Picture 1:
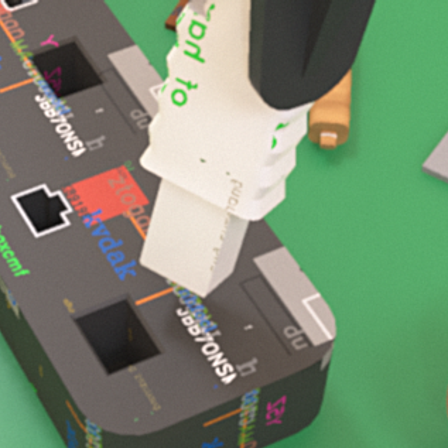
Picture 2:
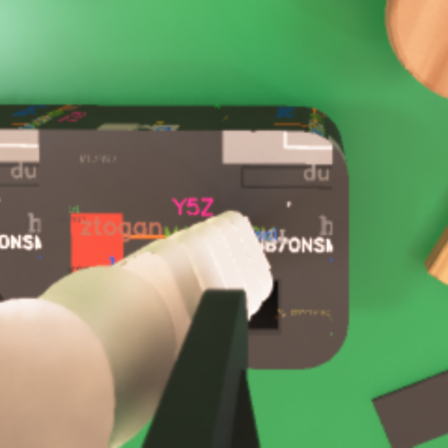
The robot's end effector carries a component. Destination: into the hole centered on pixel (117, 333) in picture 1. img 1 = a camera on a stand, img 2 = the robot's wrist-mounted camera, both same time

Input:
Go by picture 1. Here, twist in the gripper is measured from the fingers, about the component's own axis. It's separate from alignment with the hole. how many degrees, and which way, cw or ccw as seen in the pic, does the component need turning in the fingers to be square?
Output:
29° cw

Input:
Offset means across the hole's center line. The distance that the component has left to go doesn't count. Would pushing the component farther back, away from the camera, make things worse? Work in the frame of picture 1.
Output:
Yes

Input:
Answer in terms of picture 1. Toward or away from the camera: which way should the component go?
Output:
Toward the camera

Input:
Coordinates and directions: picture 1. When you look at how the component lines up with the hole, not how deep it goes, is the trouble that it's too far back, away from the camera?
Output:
Yes

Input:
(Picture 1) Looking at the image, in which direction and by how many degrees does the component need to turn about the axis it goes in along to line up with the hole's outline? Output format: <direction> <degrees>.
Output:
clockwise 30

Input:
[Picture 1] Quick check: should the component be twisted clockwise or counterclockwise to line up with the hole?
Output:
clockwise

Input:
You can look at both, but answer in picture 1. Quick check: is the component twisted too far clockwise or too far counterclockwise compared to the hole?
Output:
counterclockwise

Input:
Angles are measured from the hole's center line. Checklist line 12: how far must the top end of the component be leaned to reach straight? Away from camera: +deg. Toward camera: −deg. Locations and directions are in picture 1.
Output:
-16°

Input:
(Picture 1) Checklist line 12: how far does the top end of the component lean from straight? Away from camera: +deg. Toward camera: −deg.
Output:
16°

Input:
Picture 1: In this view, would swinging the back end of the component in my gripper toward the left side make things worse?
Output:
No

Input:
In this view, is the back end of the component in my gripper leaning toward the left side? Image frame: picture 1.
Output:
No

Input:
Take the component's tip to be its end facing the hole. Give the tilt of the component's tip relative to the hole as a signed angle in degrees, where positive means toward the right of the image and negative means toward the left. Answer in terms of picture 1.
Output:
-12°

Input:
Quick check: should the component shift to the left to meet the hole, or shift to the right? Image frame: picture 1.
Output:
It should shift to the left.

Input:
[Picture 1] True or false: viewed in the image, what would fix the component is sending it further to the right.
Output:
False

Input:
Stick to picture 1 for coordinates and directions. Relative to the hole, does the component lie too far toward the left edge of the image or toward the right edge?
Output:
It lies too far toward the right edge.
